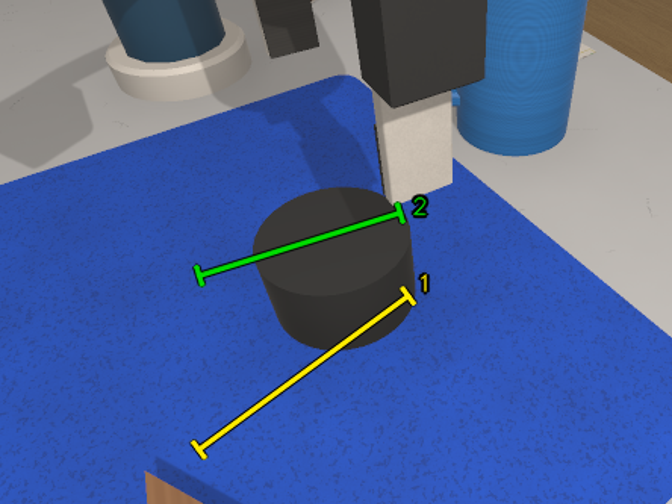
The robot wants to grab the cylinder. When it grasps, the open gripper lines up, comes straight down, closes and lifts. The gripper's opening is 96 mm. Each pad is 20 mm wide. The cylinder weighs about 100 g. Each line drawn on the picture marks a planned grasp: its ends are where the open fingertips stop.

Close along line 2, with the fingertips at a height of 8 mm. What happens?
It slips out as the fingers close.
